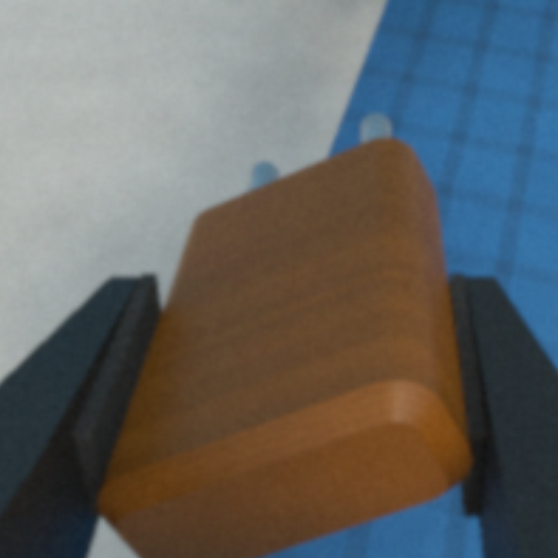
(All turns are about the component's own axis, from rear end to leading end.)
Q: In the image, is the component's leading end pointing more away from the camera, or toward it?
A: Away
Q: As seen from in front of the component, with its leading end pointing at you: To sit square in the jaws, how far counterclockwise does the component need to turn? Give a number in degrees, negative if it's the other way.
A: 25
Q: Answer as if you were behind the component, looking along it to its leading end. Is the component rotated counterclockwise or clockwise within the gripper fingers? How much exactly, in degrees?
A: 25° counterclockwise
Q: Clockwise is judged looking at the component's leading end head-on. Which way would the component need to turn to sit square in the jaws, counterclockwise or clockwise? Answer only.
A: Counterclockwise
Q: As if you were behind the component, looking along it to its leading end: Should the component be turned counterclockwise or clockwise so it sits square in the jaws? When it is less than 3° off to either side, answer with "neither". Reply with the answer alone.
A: Clockwise
